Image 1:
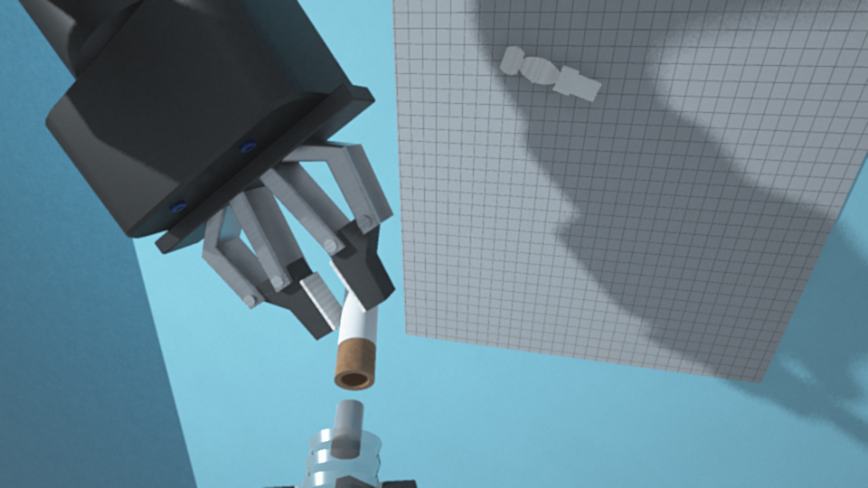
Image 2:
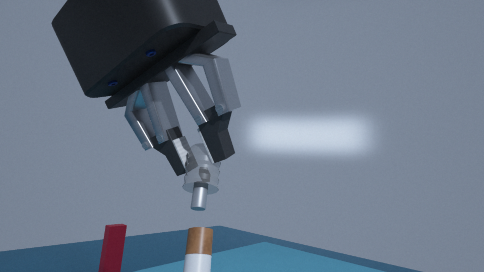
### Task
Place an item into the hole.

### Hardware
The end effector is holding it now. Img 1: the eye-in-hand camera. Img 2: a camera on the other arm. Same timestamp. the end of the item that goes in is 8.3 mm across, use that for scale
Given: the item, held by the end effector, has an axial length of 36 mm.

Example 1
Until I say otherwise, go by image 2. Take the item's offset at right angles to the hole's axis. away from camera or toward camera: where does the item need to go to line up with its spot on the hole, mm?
away from camera, 2.5 mm
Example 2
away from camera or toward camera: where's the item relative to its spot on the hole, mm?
toward camera, 2.5 mm
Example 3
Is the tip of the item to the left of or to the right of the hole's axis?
Left
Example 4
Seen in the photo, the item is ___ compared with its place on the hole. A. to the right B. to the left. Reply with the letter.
B
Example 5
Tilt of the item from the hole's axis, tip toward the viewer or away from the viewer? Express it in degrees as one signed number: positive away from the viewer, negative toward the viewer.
1
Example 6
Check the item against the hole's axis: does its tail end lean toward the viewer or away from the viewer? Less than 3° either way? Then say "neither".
neither
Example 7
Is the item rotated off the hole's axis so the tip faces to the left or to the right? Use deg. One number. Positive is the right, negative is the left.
-1
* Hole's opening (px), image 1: x=354, y=380
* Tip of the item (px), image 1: x=350, y=405
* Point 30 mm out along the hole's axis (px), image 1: x=346, y=479
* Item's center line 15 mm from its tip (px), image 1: x=344, y=456
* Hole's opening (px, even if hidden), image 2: x=200, y=229
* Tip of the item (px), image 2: x=198, y=208
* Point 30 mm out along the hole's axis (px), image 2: x=205, y=177
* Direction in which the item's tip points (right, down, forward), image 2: [-0.03, 0.85, -0.52]
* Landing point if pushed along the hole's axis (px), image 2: x=196, y=228
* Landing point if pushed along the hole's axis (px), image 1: x=353, y=375
